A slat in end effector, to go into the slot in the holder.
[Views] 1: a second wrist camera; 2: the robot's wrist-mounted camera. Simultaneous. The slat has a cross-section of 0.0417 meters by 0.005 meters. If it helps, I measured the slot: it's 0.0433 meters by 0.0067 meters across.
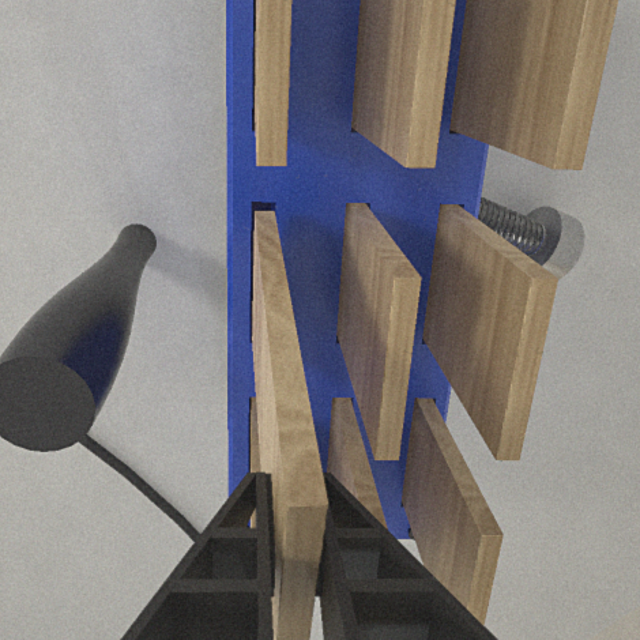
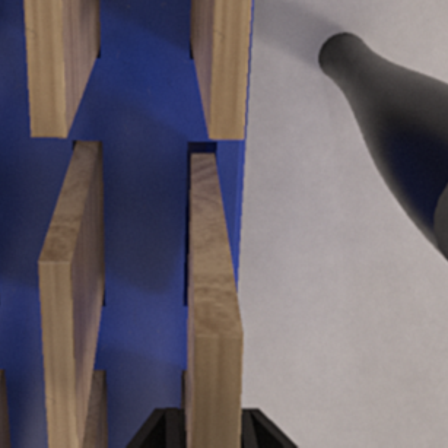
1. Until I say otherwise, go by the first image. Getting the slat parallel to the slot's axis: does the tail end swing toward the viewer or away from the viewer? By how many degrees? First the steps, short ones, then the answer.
If it were straight, the slat would be seen about 24° from end-on
It's seen about 34° from end-on
Its tail end leans 34 - 24 = 10° away from the viewer, so its tip points toward the viewer
So: 10° toward
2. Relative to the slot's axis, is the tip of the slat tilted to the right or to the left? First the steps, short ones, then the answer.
Tip at [262, 279]
50 mm back along its center line: [278, 429]
If it were straight, that would be at [267, 393]
The difference has a component of 9.4 px to the right
At about 5.43 px/mm, that's 9.4 / 5.43 = 1.7 mm
Its tail end leans asin(1.7 / 50) = 2° that way, so its tip points to the left
So: left
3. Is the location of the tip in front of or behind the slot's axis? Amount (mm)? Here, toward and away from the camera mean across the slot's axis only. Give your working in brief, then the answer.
The first image: tip at [262, 279], slot at [262, 275]
The second image: tip at [200, 243], slot at [199, 227]
Let g be the gap along the axis, d the offset away from the first image's camera, and s the offset to the right in the first image
s ≈ 0.0 mm
In the first image it looks 1.0 mm out along the axis: 0.41 g + 0.91 d = 1.0
In the second image it looks 3.5 mm out along the axis: 0.5 g - 0.87 d - 0.06 s = 3.5
Solving: g = 5.0 mm, d = -1.2 mm
So: 1.2 mm in front
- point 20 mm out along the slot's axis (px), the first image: [263, 308]
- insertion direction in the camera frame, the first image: [-0.01, -0.32, 0.95]
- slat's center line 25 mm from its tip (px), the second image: [203, 292]
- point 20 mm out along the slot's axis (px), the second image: [205, 277]
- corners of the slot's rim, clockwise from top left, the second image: [187, 141], [217, 141], [210, 306], [183, 306]
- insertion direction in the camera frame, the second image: [-0.01, -0.32, 0.95]
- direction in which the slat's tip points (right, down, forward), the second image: [0.03, -0.15, 0.99]
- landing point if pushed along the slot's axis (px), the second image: [199, 232]
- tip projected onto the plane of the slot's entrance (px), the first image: [262, 272]
